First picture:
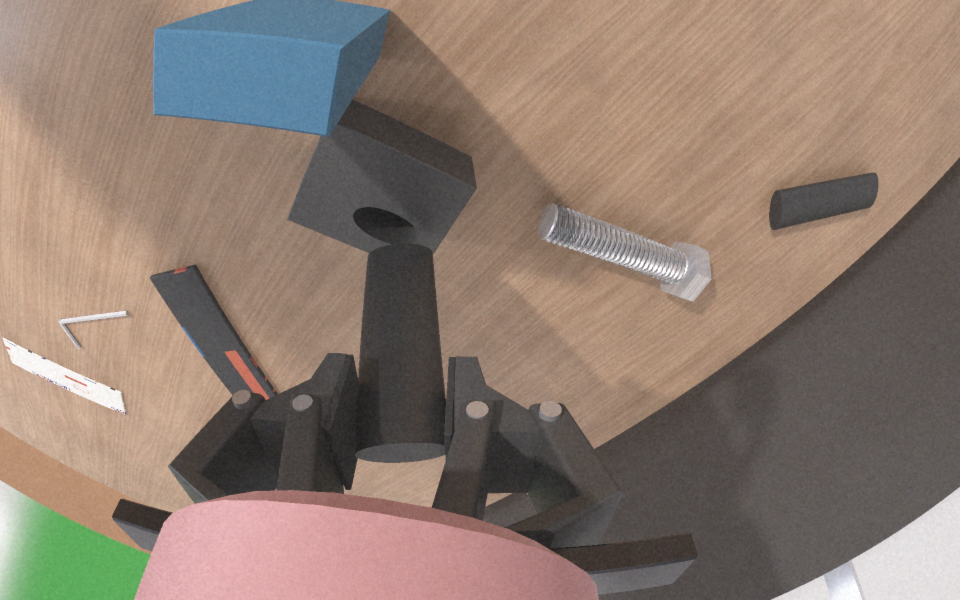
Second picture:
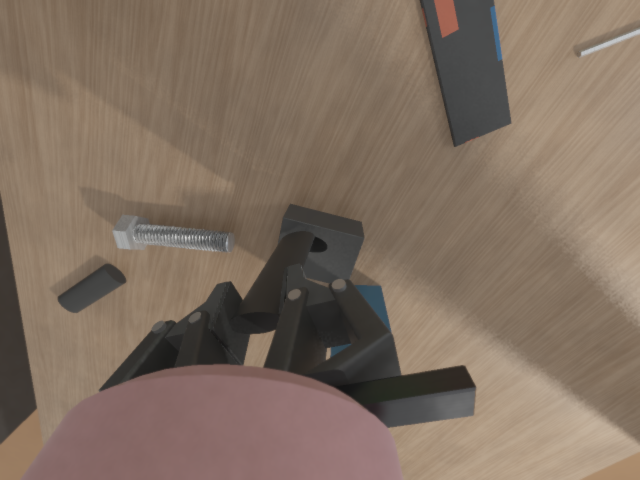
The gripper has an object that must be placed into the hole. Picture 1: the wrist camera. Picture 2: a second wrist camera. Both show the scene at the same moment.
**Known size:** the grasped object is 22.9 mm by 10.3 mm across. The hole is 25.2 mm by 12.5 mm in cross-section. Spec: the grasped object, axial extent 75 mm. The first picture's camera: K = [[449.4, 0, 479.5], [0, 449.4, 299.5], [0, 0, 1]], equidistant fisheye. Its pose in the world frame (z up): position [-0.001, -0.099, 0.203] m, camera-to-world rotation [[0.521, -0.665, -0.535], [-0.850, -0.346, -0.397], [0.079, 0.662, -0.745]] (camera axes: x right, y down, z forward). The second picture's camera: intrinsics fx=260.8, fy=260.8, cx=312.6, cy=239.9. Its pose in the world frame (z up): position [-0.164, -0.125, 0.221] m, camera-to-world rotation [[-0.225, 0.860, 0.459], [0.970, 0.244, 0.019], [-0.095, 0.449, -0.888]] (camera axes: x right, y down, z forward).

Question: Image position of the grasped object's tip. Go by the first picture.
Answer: [400, 255]
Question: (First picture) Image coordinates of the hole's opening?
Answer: [386, 226]
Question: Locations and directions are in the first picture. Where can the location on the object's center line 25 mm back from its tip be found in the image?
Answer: [399, 305]
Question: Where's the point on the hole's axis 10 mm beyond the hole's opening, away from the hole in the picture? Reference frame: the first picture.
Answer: [383, 242]
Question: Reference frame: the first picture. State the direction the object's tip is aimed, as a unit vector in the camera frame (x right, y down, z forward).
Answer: [-0.13, -0.69, 0.71]
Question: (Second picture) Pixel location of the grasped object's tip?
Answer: [297, 239]
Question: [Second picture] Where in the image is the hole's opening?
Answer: [309, 243]
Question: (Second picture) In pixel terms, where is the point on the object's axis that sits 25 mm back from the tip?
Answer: [287, 258]
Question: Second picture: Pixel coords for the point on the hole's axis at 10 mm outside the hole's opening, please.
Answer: [307, 250]
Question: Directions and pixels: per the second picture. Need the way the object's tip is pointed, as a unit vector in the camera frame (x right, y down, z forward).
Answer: [0.16, -0.42, 0.89]
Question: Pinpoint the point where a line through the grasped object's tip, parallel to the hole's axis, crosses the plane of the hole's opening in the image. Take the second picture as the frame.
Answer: [298, 234]
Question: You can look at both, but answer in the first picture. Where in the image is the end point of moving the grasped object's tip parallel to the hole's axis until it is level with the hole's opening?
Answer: [401, 244]
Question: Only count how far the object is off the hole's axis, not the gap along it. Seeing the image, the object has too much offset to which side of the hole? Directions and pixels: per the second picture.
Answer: The left
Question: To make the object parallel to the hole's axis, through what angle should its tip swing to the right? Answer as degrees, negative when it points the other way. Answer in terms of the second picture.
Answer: -3.7
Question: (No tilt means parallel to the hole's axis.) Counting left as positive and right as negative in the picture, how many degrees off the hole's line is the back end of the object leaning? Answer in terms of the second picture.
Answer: 3.7°
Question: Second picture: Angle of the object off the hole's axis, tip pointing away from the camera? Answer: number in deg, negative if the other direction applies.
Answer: 0.5
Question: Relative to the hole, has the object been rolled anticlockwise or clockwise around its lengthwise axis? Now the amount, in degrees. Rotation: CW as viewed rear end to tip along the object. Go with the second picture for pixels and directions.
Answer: 30.2° anticlockwise
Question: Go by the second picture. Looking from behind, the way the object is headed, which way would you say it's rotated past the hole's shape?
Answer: Counterclockwise.
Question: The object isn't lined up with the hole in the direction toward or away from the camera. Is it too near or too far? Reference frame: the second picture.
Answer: Too near
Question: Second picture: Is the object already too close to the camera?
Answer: Yes
